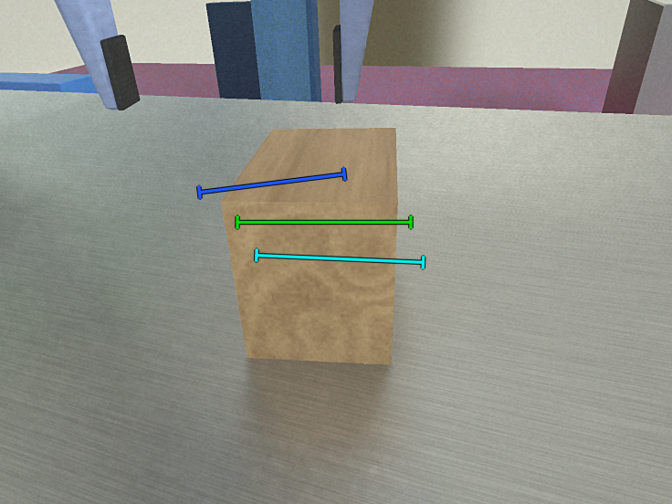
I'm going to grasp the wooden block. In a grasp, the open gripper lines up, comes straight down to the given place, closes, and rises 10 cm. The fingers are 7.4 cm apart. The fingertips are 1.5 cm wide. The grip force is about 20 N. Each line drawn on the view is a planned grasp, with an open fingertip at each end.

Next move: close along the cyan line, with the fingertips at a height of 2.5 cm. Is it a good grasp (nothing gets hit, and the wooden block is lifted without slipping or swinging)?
Yes.
